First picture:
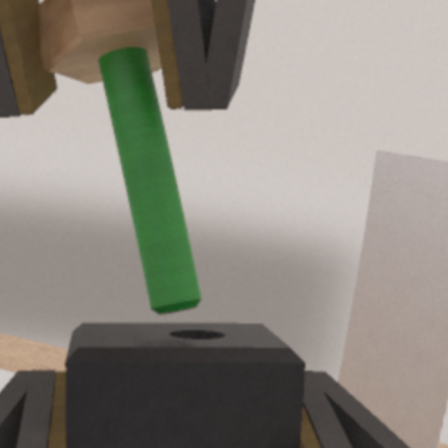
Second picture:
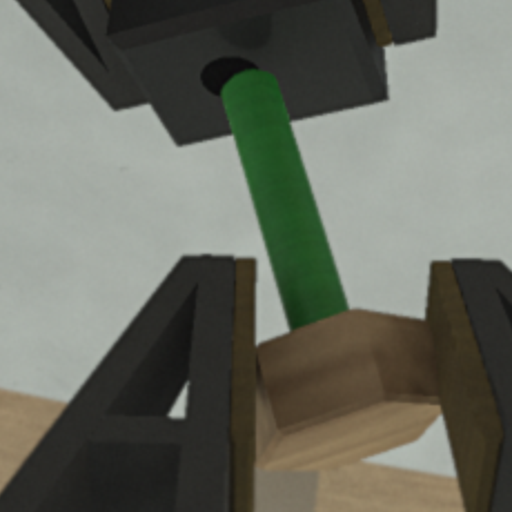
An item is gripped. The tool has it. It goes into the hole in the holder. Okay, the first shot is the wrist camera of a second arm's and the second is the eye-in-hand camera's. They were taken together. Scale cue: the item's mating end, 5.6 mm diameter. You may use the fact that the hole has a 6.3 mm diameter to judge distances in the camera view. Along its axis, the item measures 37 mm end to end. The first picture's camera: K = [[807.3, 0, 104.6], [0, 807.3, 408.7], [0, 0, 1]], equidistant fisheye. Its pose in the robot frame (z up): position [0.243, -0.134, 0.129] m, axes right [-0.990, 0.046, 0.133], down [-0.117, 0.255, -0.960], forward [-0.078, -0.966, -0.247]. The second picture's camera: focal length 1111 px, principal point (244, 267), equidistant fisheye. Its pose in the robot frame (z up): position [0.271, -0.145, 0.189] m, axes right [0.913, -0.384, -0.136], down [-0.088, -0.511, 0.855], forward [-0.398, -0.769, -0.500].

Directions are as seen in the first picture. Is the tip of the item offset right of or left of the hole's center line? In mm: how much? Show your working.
Tip at (177, 311), hole at (197, 334)
Gap along the axis ≈ 2.8 mm
Pushed straight in, it lands at (177, 337)
Its miss has a component of 19.9 px left
Scale that way ≈ 9.21 px/mm
Offset = 19.9 / 9.21 = 2.2 mm
Answer: Left, 2.2 mm

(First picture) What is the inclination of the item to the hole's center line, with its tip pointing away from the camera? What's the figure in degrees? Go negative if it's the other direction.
-10

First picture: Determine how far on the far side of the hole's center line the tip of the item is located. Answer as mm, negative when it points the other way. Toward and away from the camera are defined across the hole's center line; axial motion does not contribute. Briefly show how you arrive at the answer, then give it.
The first picture: tip at (177, 311), hole at (197, 334)
The second picture: tip at (247, 82), hole at (231, 77)
Let g be the gap along the axis, d the offset away from the first picture's camera, and s the offset to the right in the first picture
s ≈ -2.2 mm
In the first picture it looks 2.4 mm out along the axis: 0.99 g + 0.17 d = 2.4
In the second picture it looks 0.4 mm out along the axis: 0.73 g + 0.66 d + 0.19 s = 0.4
Solving: g = 2.7 mm, d = -1.8 mm
Answer: -1.8

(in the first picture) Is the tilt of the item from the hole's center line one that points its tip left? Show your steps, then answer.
Tip at (177, 311)
30 mm back along its center line: (121, 50)
If it were straight, that would be at (179, 30)
The difference has a component of 60.8 px left
At about 9.29 px/mm, that's 60.8 / 9.29 = 6.5 mm
Its tail end leans asin(6.5 / 30) = 13° that way, so its tip points right
Answer: No

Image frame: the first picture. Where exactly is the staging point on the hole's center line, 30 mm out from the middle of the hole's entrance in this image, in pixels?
(200, 59)

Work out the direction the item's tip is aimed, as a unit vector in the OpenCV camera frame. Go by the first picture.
[0.20, 0.98, 0.06]

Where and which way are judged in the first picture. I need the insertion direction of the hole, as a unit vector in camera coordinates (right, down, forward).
[0.00, 0.97, 0.26]

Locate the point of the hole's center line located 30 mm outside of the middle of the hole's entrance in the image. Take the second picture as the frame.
(223, 335)

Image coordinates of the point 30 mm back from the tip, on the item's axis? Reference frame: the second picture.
(331, 359)

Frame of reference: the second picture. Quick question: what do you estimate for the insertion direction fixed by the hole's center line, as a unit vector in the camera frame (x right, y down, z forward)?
[0.02, -0.83, 0.55]

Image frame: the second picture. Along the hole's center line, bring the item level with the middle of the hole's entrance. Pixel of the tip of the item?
(247, 62)

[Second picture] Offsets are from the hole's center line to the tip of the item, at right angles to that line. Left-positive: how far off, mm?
-1.6 mm
